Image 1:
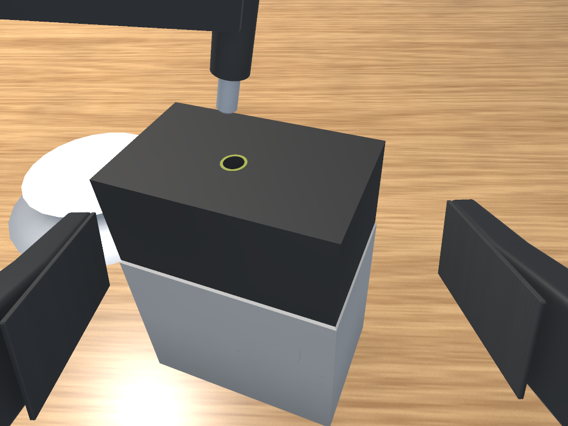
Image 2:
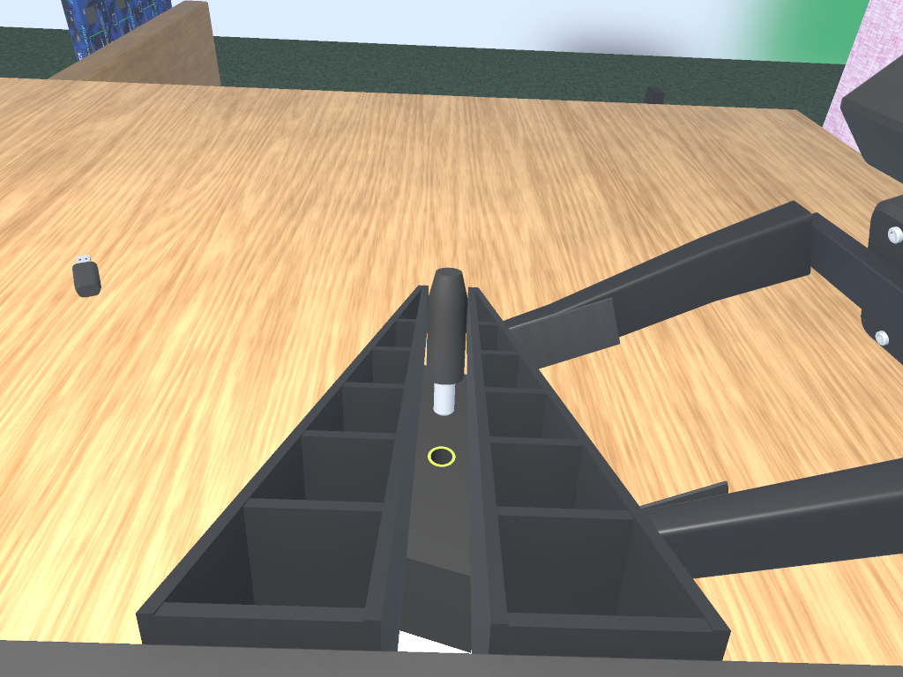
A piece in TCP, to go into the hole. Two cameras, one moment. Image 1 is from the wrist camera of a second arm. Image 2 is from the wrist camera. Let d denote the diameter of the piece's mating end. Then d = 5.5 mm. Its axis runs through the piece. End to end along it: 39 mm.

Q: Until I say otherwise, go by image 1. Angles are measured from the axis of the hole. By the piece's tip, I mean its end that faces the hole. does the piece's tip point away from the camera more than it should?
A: yes
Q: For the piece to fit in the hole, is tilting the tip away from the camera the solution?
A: No
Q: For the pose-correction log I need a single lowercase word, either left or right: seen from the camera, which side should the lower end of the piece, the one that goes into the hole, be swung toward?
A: right
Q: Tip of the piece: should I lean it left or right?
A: Right.
